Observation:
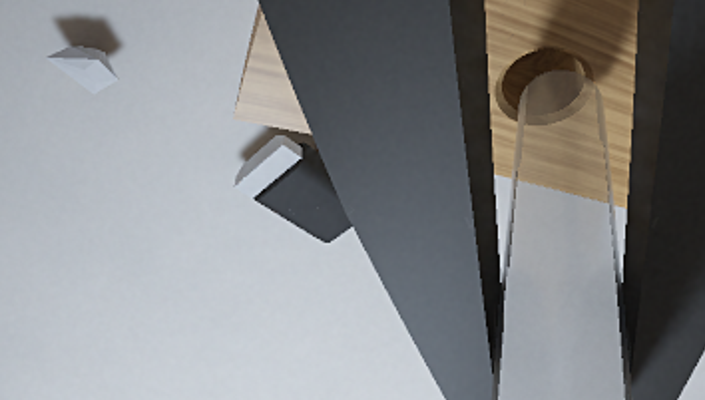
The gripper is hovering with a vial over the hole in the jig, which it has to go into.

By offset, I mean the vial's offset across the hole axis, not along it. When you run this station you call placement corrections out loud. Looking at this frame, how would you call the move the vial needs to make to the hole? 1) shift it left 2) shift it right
1
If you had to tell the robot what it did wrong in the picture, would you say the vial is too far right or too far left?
I'd say it's too far right.
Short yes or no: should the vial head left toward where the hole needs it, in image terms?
Yes
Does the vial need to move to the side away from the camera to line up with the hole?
No
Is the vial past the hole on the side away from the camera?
Yes
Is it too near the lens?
No
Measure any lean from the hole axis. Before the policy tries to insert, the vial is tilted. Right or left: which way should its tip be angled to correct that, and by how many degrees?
Left, 8.3 degrees
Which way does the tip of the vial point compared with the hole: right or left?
Right
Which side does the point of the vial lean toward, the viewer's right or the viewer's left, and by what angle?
The viewer's right, 8.3°
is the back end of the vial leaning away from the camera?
no
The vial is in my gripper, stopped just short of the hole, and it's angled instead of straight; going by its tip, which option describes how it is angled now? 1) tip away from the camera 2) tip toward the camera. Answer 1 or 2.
1
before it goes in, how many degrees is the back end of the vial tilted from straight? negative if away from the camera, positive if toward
+14.1°
